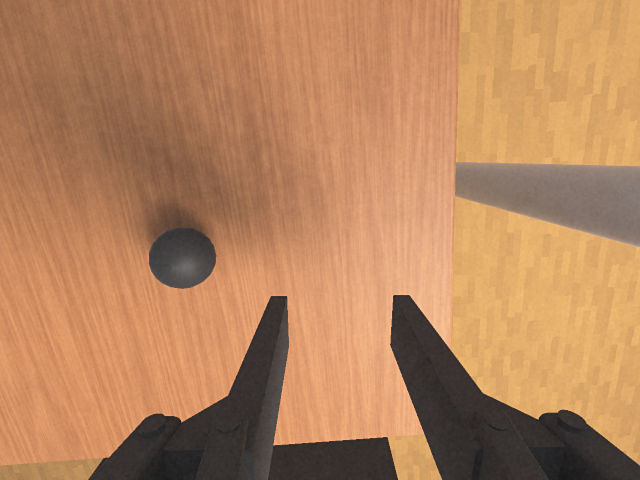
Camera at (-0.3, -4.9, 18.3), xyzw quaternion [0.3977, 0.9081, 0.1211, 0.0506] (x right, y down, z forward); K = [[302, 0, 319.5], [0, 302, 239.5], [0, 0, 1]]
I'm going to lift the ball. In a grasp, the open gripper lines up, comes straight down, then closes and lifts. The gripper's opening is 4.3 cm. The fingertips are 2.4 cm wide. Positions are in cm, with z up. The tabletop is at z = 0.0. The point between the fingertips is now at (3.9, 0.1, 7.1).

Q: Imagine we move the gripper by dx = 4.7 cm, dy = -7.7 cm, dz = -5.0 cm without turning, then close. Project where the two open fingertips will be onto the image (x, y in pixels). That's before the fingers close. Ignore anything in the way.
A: (138, 247) and (215, 247)

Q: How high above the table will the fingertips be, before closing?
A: 2.0 cm

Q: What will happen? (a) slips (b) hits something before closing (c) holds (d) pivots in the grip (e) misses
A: c
